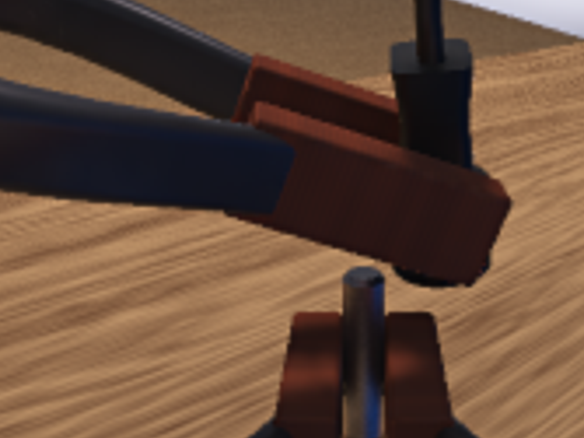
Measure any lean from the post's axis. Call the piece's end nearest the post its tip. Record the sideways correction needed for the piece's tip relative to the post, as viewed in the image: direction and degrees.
Left, 4°
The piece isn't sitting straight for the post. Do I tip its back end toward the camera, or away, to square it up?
Away
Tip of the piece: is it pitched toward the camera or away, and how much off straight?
Away, 4°
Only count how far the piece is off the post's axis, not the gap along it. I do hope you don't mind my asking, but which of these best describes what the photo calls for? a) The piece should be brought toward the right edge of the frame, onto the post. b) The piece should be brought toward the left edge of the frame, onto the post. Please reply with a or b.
b
